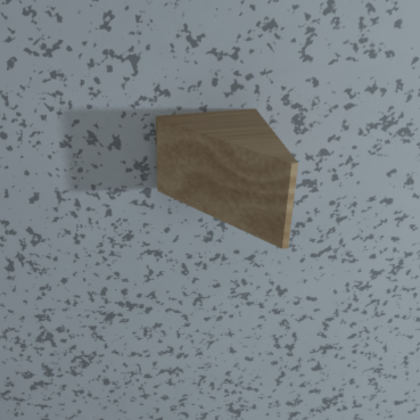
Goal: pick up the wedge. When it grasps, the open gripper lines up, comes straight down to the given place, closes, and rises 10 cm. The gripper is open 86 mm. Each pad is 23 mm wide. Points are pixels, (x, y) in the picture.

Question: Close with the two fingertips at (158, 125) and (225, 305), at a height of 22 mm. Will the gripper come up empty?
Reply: Yes.
